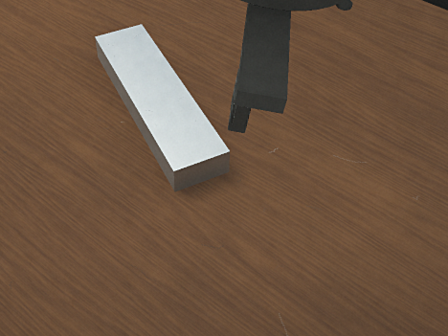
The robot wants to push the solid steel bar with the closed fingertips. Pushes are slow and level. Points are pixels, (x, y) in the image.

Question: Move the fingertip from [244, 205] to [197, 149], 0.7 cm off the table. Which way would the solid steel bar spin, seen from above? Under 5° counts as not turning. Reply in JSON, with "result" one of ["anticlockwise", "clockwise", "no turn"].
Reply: {"result": "no turn"}
